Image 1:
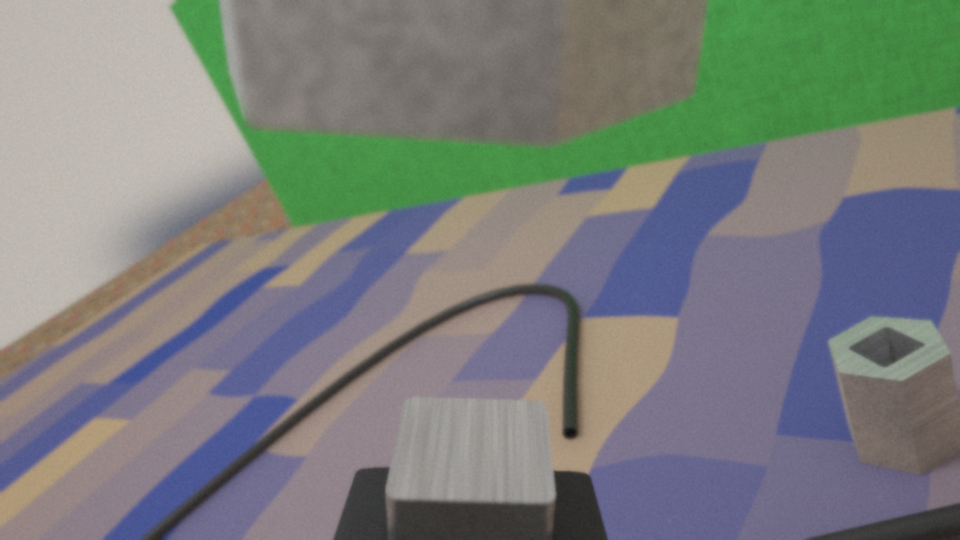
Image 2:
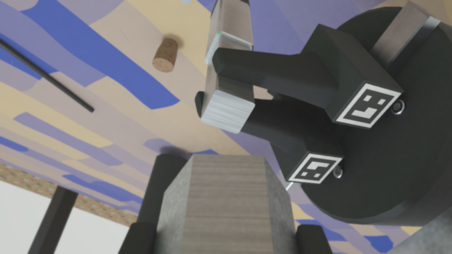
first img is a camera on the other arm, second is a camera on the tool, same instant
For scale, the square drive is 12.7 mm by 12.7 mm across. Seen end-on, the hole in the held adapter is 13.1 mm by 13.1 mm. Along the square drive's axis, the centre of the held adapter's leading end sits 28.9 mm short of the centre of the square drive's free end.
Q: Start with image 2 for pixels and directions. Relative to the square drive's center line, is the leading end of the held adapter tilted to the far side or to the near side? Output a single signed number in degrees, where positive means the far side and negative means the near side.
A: 0
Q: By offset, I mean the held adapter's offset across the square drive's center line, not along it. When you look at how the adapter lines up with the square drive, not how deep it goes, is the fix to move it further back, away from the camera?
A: No
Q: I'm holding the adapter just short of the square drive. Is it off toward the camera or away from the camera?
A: It's off away from the camera.
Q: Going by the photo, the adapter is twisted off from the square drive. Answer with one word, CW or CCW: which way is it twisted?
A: CCW
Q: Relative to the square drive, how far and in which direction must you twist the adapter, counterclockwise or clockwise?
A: Twist it 22° clockwise.
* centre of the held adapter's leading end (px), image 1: (451, 86)
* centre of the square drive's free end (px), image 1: (472, 444)
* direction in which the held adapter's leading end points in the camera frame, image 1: [-0.02, 0.90, 0.44]
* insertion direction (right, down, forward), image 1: [-0.02, 0.90, 0.44]
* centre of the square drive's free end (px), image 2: (227, 112)
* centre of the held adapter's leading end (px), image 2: (227, 193)
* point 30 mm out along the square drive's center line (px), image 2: (225, 191)
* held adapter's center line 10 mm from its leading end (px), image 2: (226, 230)
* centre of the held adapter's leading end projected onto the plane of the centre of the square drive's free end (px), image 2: (228, 118)
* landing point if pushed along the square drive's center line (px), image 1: (451, 453)
